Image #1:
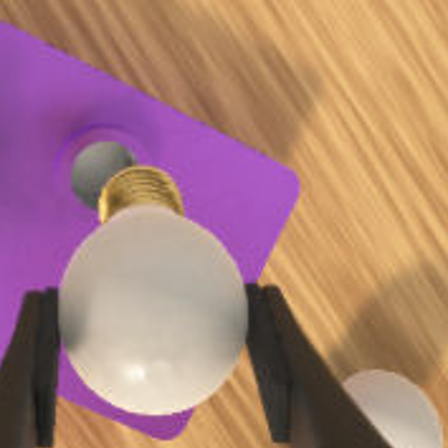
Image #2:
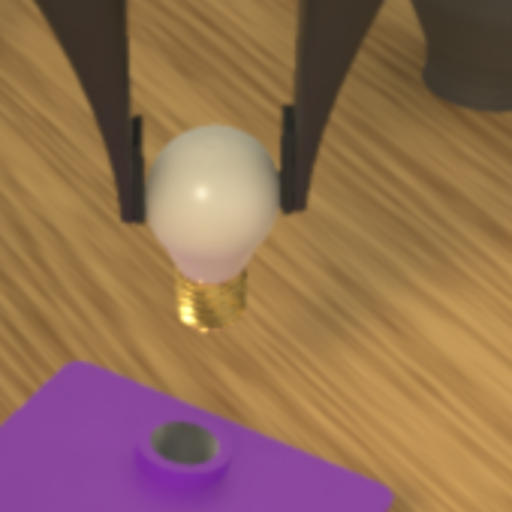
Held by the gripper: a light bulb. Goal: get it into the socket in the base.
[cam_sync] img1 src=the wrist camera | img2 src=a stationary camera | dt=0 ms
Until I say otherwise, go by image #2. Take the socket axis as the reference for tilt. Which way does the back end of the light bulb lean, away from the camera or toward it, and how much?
Toward the camera, 14 degrees.
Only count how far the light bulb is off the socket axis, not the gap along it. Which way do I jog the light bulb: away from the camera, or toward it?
toward
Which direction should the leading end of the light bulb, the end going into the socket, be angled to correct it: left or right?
left
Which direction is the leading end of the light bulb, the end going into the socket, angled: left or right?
right
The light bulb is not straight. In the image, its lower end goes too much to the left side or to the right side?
right
